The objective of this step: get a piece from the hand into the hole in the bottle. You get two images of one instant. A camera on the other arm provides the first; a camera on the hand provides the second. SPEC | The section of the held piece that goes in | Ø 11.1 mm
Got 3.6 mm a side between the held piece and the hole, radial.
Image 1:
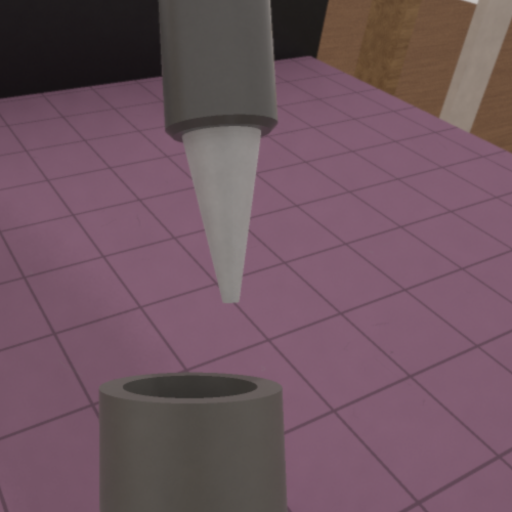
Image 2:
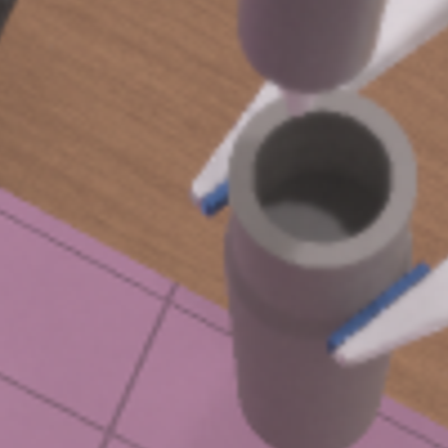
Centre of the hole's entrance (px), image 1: (189, 385)
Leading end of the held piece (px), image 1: (230, 302)
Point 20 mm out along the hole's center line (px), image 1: (186, 238)
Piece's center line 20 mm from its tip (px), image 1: (222, 157)
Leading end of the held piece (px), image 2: (296, 108)
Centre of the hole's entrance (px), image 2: (322, 176)
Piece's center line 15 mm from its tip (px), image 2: (303, 60)
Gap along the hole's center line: 11.1 mm
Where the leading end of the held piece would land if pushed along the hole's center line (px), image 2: (296, 140)
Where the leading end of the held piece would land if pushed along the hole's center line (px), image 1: (233, 385)
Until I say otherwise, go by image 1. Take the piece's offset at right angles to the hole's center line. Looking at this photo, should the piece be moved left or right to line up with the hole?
It should be moved left.
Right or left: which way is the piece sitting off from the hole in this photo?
right
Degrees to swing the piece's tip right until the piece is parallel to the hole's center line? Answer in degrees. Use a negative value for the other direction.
-2
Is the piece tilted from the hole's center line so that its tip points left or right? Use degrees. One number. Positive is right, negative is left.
2
